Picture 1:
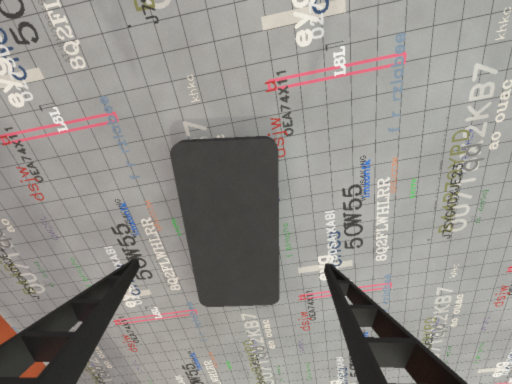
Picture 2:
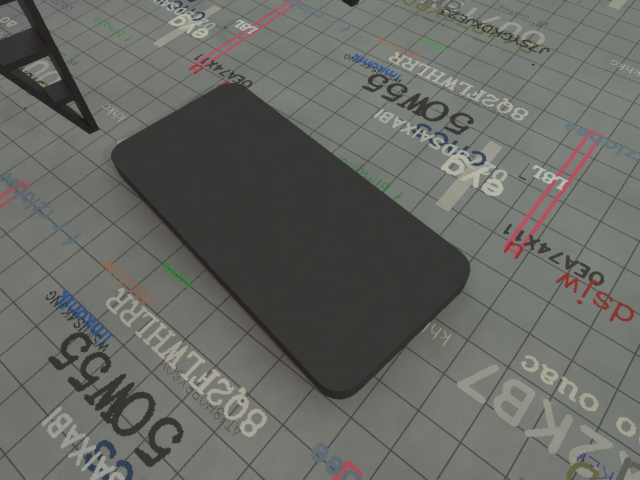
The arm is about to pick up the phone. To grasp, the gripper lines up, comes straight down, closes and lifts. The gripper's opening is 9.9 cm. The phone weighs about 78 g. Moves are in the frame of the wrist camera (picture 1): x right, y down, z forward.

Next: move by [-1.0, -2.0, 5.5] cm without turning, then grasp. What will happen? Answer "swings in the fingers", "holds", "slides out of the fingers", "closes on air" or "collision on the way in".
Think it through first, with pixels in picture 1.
Open fingertips: [161, 215] and [290, 218]
Their height above the table: 0.6 cm
Way in: clear.
The fingers overlap it by 0.3 cm from their tips.
Width at the pads: 7.3 cm
Once gripped, the pads press on it about 5° from head-on.
Weight: about 78 g
Center of mass: [233, 233], 1.6 cm horizontally from the middle of where it's gripped
The pads can hold that.
Answer: holds
